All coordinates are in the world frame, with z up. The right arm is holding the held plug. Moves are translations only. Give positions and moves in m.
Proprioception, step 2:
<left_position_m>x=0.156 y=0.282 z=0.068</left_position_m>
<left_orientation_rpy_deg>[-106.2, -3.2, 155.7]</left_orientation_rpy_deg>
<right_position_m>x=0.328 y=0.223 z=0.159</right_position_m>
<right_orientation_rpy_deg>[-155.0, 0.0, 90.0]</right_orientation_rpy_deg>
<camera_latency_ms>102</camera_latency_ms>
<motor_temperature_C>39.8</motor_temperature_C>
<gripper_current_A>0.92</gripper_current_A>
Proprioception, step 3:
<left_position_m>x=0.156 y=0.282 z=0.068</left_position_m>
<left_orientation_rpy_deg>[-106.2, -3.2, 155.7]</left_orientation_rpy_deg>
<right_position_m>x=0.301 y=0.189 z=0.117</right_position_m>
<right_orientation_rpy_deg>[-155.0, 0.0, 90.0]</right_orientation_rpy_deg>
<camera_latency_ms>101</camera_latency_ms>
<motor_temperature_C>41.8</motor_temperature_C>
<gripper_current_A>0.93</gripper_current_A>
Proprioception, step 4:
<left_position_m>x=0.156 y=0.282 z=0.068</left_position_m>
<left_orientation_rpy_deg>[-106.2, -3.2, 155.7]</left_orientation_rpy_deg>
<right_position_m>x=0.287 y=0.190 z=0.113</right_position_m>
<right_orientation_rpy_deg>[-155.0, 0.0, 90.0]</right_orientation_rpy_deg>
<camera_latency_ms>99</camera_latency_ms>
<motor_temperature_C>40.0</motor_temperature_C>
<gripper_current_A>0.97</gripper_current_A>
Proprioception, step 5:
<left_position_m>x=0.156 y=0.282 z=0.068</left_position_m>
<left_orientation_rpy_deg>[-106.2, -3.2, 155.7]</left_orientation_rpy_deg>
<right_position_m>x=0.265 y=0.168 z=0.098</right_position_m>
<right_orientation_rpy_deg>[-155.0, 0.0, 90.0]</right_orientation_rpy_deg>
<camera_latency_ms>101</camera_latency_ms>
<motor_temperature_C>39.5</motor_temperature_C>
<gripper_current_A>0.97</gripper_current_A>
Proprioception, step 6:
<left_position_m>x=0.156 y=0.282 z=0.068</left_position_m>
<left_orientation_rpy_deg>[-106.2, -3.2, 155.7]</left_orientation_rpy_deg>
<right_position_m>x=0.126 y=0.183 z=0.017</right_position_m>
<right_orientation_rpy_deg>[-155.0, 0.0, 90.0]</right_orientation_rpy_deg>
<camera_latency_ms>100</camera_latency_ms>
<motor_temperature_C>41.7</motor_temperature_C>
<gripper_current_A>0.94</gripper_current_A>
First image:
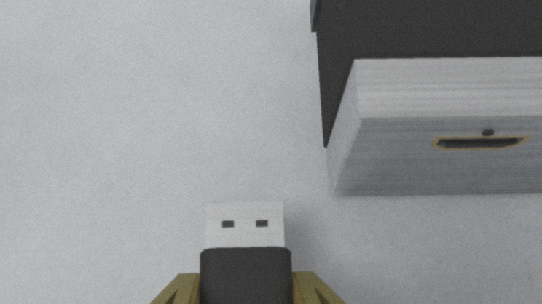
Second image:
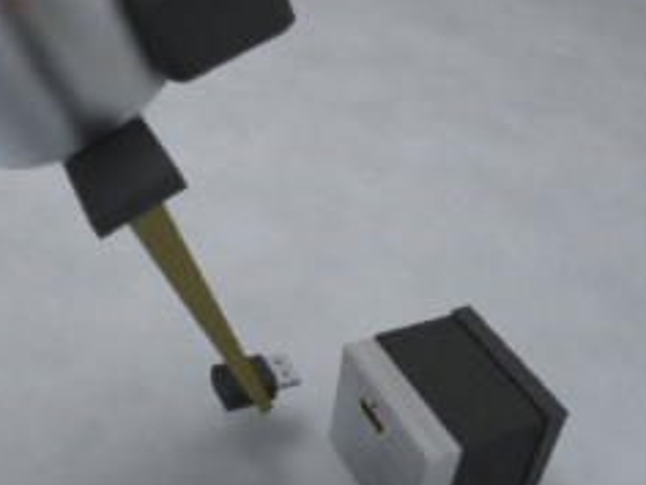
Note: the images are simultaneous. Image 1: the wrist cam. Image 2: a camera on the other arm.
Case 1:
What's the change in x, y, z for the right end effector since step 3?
x=-0.175 y=-0.006 z=-0.100

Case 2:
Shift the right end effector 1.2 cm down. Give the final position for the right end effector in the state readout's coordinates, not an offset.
x=0.126 y=0.183 z=0.005
